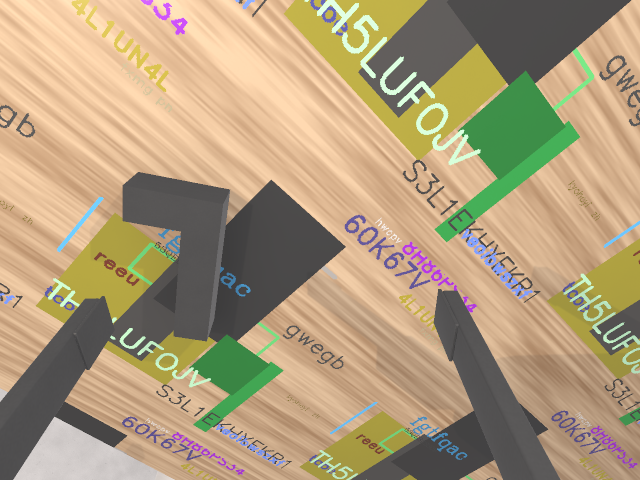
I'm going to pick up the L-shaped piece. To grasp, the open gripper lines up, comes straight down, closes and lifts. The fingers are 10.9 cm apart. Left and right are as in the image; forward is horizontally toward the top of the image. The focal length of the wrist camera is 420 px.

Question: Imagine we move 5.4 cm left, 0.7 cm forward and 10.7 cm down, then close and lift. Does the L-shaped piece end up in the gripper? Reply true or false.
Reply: false

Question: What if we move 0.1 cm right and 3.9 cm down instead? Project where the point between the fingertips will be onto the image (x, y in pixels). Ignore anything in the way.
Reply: (283, 252)

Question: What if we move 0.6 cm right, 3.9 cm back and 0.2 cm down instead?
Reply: (294, 389)

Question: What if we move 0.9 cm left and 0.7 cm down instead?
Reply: (249, 297)

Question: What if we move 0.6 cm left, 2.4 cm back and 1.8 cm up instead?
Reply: (253, 403)
